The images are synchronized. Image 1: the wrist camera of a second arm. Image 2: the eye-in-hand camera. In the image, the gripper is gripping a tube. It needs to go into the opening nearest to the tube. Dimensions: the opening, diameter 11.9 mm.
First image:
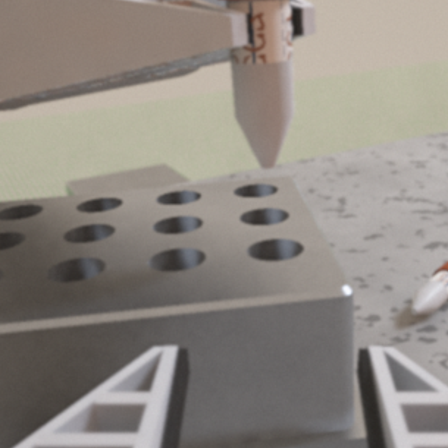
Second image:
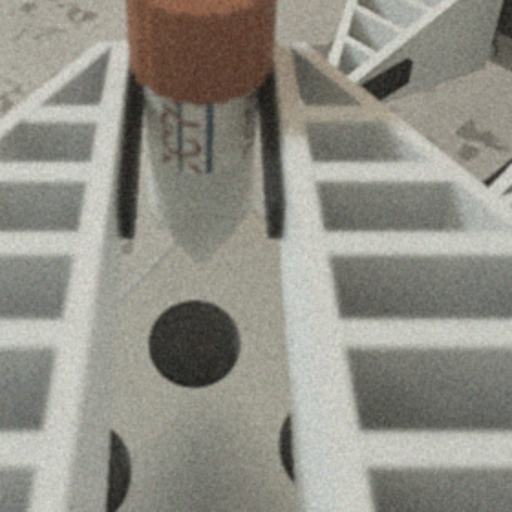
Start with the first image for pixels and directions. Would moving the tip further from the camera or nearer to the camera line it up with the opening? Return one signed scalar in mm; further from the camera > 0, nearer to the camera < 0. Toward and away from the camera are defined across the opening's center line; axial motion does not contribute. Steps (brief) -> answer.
The first image: tip at [267, 166], opening at [275, 249]
The second image: tip at [201, 253], opening at [194, 342]
Let g be the gap along the axis, d the offset away from the first image's camera, and s the offset to the right in the first image
s ≈ -0.5 mm
In the first image it looks 16.4 mm out along the axis: 0.92 g + 0.39 d = 16.4
In the second image it looks 9.4 mm out along the axis: 0.52 g - 0.59 d + 0.62 s = 9.4
Solving: g = 18.1 mm, d = -0.5 mm
So: 0.5
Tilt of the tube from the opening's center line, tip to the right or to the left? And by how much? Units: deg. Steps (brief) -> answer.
Tip at [267, 166]
20 mm back along its center line: [261, 62]
If it were straight, that would be at [261, 62]
The difference has a component of 0.0 px to the right
At about 5.42 px/mm, that's 0.0 / 5.42 = 0.0 mm
Its top leans asin(0.0 / 20) = 0° that way
So: 0 degrees
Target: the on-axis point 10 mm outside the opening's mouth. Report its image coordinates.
[272, 204]
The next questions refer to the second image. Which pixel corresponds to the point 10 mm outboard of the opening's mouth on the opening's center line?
[194, 295]
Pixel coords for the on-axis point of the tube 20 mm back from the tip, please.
[201, 133]
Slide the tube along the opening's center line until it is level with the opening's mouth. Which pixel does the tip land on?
[201, 341]
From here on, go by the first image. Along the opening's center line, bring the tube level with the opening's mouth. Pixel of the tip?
[272, 250]
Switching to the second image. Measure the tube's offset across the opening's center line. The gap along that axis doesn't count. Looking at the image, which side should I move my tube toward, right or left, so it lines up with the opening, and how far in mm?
Left, 0.8 mm
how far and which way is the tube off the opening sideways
0.8 mm right
